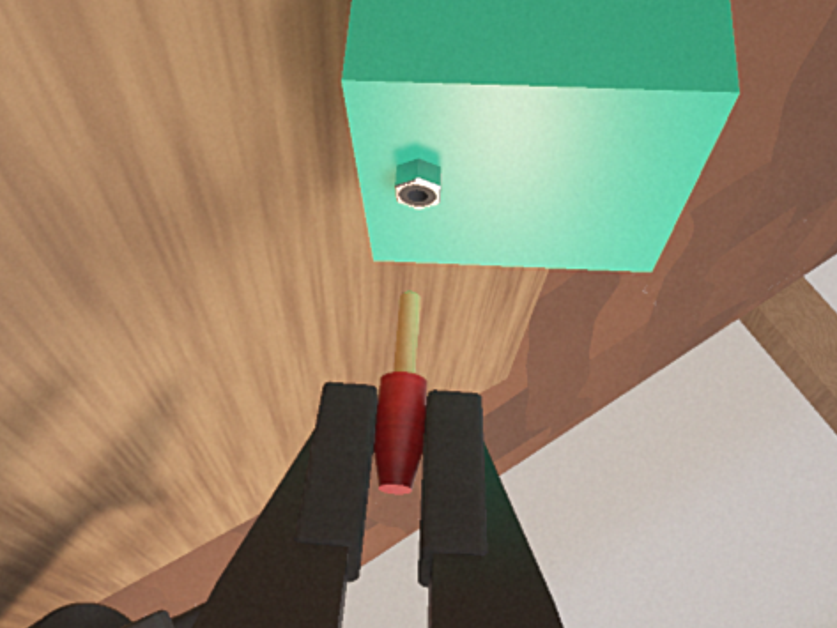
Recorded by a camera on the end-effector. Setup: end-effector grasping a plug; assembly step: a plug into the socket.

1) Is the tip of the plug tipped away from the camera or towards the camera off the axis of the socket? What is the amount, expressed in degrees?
Away, 3 degrees
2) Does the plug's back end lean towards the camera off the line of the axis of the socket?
Yes
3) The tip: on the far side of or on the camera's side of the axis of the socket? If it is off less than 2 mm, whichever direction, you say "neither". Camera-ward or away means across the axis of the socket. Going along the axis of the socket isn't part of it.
neither
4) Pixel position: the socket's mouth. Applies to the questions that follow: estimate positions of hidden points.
[417, 195]
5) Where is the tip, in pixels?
[410, 294]
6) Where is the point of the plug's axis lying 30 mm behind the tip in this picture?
[398, 444]
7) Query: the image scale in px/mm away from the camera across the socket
2.9
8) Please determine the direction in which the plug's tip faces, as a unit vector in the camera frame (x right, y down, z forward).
[0.06, -0.91, 0.41]
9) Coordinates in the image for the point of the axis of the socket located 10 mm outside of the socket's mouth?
[414, 239]
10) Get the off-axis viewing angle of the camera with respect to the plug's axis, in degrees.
60 degrees
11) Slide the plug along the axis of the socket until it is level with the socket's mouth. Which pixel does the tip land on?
[417, 197]
